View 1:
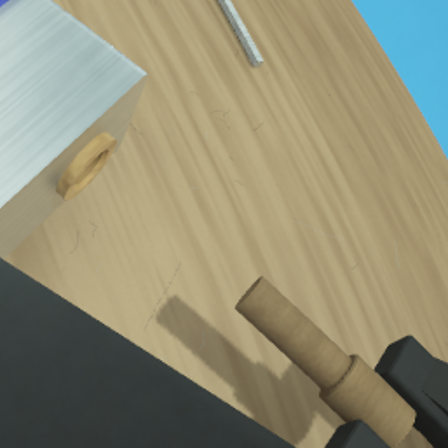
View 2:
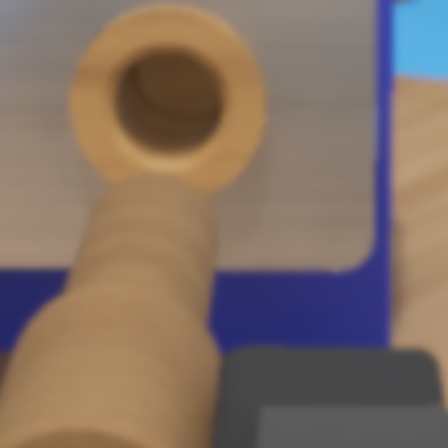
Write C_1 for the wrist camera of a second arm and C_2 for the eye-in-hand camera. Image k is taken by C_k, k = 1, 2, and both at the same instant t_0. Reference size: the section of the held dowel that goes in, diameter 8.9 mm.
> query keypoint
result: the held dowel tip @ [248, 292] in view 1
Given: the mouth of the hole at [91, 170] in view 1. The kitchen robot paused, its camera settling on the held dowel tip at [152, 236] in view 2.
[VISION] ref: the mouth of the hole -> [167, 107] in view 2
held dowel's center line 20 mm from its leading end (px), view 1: [316, 355]
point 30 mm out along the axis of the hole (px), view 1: [197, 264]
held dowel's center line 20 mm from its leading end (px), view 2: [128, 341]
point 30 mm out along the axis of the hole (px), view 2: [126, 193]
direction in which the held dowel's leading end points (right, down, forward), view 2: [0.01, -0.37, 0.93]
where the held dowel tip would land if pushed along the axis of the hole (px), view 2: [204, 105]
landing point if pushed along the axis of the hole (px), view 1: [100, 161]

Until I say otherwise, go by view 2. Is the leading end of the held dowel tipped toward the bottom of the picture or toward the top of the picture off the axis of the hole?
up

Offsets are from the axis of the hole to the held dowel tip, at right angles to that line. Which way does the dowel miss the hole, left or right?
right

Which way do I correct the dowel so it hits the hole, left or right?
left
